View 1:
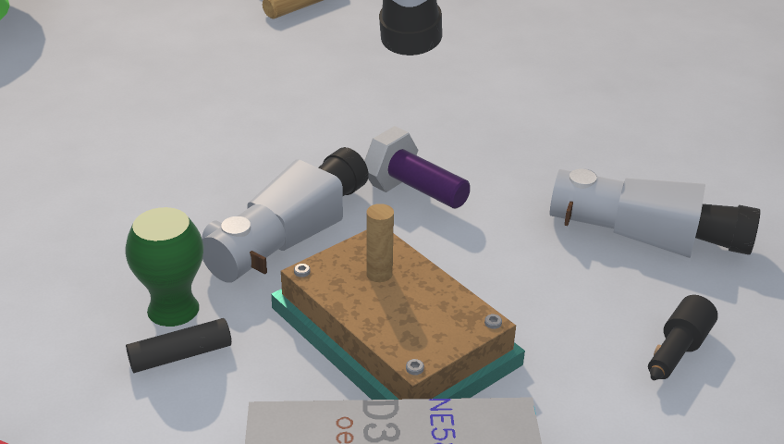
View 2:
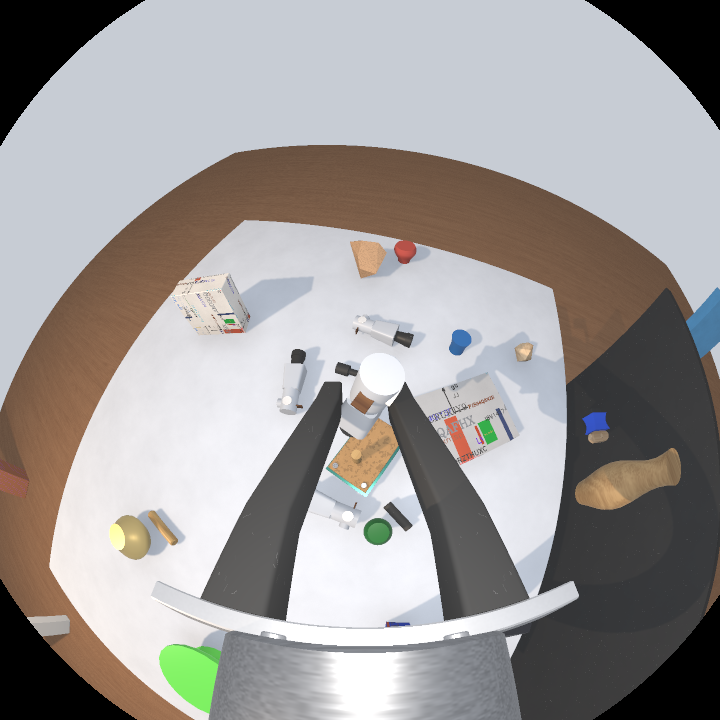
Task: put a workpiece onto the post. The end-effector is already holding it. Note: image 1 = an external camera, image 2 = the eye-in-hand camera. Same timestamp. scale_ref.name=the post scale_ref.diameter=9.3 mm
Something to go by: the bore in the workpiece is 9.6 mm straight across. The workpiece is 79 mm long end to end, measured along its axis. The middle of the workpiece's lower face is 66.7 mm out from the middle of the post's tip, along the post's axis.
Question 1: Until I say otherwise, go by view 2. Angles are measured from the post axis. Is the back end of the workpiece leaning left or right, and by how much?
Right, 12°
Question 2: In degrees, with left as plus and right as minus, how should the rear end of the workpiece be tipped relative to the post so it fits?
+12°
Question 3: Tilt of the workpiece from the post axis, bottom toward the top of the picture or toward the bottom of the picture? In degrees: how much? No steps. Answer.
1° up
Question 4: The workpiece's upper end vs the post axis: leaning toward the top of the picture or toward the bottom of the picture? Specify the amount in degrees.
1° down
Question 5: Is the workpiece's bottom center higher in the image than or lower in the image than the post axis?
Higher
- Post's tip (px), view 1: (380, 211)
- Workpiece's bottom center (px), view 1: (411, 36)
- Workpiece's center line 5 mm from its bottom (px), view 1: (410, 23)
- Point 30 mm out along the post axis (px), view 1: (381, 136)
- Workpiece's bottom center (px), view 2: (352, 424)
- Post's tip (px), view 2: (356, 454)
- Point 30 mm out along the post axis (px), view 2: (355, 447)
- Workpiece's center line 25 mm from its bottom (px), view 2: (359, 413)
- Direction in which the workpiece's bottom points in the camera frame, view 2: [-0.20, 0.48, 0.86]
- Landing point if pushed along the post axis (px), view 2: (355, 445)
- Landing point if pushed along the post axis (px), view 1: (405, 215)
